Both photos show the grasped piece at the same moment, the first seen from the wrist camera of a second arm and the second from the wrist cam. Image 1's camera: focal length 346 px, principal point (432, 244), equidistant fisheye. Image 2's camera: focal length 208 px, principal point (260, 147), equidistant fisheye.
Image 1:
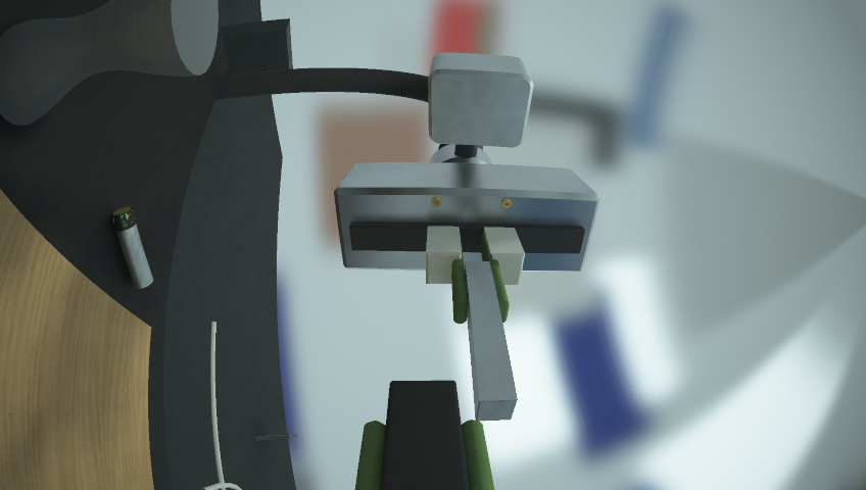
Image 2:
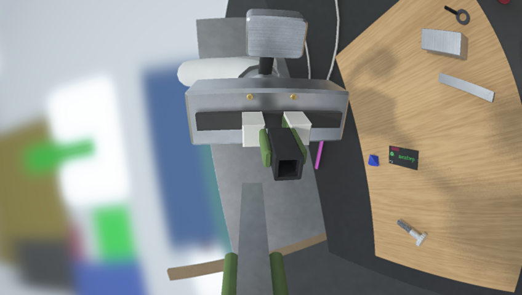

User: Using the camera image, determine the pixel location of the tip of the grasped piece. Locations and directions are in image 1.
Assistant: (496, 411)
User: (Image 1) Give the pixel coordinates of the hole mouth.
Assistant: (423, 402)
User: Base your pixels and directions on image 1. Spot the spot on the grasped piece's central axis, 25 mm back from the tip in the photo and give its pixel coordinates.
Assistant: (487, 345)
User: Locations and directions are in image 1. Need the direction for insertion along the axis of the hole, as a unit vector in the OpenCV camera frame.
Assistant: [0.03, 0.36, -0.93]
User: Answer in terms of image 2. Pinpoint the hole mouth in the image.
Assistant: (289, 169)
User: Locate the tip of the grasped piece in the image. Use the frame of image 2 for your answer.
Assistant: (252, 190)
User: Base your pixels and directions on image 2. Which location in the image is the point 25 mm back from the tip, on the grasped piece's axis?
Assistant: (252, 223)
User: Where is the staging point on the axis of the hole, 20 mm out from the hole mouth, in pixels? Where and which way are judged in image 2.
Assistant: (297, 195)
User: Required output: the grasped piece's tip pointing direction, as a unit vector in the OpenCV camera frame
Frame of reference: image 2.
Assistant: [-0.04, -0.37, 0.93]
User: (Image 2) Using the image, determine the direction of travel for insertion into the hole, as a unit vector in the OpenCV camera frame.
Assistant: [-0.09, -0.50, 0.86]
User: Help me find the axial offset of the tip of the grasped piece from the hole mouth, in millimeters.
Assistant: 4.6 mm
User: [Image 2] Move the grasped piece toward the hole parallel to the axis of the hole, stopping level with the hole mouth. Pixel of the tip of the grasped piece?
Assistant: (251, 185)
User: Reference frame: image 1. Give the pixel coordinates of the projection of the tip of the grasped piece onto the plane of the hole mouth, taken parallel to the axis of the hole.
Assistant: (498, 424)
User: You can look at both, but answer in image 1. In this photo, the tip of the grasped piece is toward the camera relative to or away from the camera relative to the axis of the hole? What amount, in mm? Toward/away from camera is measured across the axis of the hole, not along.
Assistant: away, 12.3 mm
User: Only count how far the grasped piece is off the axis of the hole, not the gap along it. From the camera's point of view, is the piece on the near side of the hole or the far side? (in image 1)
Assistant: The far side.
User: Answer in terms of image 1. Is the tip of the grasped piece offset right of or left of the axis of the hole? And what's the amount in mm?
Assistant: right, 17.7 mm
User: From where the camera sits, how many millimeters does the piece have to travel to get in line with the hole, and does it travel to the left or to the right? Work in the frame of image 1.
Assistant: 17.7 mm, to the left
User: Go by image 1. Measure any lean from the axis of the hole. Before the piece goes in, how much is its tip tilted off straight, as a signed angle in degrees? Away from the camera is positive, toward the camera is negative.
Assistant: +8°
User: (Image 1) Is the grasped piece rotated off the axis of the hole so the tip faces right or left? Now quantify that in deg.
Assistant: left, 4°
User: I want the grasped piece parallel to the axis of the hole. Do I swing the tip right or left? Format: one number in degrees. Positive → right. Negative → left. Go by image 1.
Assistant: +4
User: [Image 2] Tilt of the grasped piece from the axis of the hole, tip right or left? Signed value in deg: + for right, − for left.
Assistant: +1
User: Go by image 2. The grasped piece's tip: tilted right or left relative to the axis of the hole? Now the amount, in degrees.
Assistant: right, 1°
